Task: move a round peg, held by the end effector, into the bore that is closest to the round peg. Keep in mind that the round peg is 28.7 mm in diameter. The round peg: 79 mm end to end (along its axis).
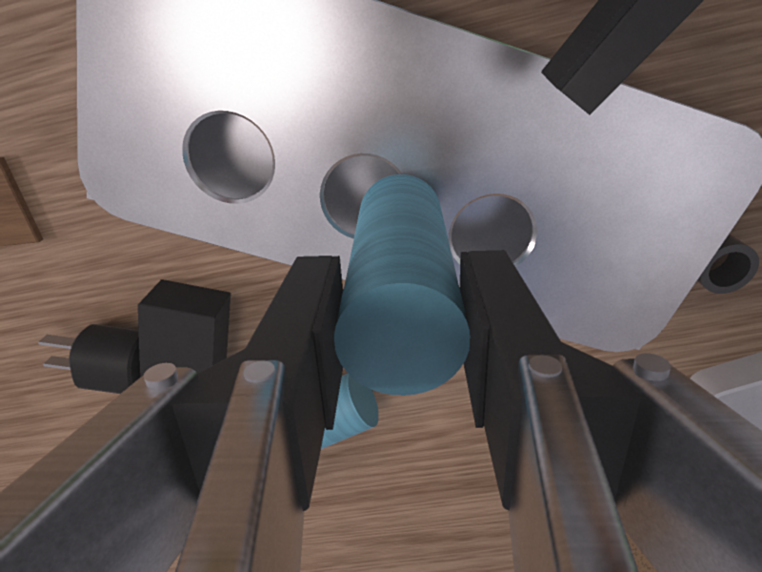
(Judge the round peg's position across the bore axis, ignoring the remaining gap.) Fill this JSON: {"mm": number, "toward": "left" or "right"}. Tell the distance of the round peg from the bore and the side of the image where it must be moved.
{"mm": 13, "toward": "left"}

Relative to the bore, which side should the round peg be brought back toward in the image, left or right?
Left

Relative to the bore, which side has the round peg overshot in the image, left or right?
Right

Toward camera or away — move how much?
4 mm toward the camera.
